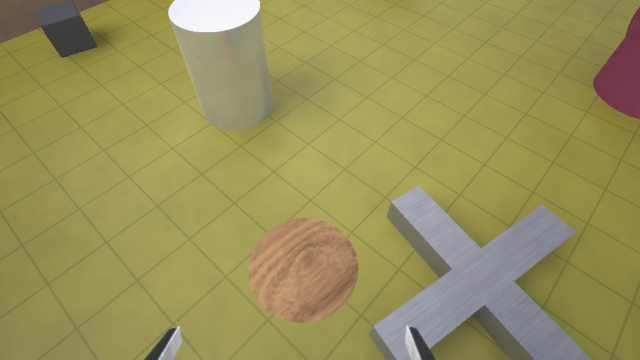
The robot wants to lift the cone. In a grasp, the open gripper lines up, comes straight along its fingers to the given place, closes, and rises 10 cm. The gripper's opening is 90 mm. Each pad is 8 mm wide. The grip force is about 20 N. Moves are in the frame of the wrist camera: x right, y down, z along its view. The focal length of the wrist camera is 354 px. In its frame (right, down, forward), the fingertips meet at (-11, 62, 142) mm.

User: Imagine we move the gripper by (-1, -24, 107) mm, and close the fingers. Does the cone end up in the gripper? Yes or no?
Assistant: No
